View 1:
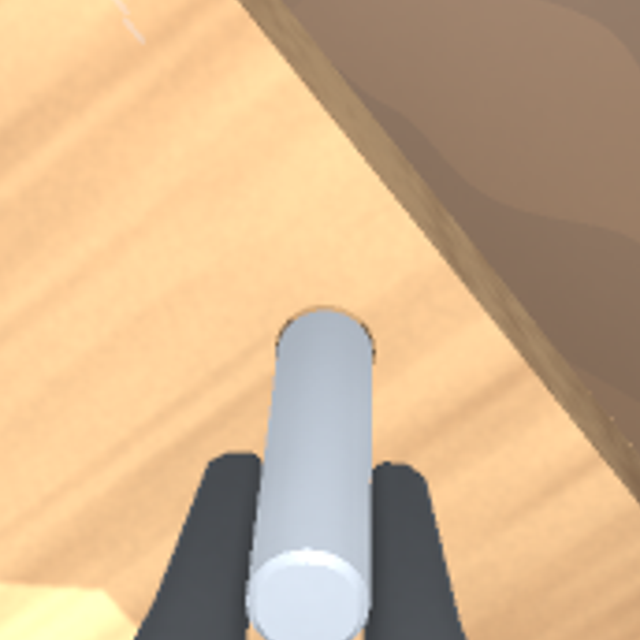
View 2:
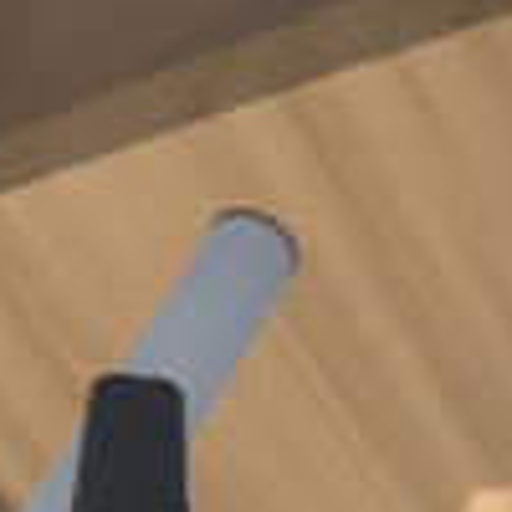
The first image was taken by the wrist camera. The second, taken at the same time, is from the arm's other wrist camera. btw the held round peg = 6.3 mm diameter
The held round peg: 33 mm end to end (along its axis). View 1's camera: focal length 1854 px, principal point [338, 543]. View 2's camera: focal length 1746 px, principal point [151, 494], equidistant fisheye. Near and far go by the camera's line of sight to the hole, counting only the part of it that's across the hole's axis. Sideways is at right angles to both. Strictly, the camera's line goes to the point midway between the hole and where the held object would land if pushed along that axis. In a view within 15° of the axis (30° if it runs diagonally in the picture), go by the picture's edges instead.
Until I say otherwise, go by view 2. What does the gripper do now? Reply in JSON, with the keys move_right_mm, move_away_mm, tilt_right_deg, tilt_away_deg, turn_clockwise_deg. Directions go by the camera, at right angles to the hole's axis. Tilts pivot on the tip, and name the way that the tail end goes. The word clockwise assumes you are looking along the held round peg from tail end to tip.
{"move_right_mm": 0.0, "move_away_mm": 0.0, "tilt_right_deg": 0, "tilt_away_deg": 0, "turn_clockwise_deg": 0}
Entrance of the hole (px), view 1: [325, 351]
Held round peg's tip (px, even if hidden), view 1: [325, 352]
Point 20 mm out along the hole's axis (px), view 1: [315, 490]
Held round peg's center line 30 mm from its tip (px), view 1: [309, 580]
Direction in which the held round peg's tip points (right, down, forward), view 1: [0.02, -0.48, 0.88]
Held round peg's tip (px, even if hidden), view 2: [253, 249]
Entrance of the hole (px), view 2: [253, 248]
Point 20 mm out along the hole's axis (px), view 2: [128, 445]
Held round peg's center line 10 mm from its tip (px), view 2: [193, 342]
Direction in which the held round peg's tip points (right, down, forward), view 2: [0.42, -0.68, 0.60]
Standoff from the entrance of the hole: 0 mm
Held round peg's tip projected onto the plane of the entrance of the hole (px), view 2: [253, 248]
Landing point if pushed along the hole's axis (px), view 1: [325, 351]

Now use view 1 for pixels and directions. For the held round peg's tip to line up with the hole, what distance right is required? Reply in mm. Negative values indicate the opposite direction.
0
